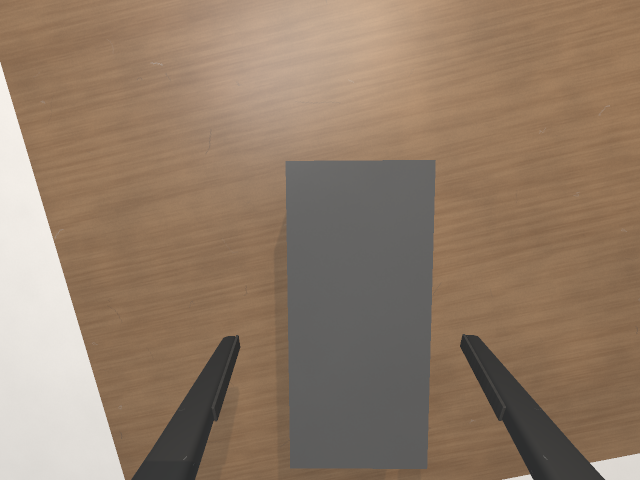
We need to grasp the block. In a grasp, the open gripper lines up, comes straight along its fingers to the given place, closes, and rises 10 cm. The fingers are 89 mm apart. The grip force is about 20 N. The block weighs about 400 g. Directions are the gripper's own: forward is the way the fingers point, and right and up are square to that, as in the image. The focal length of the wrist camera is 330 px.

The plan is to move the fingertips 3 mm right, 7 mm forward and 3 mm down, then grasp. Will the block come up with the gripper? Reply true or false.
true
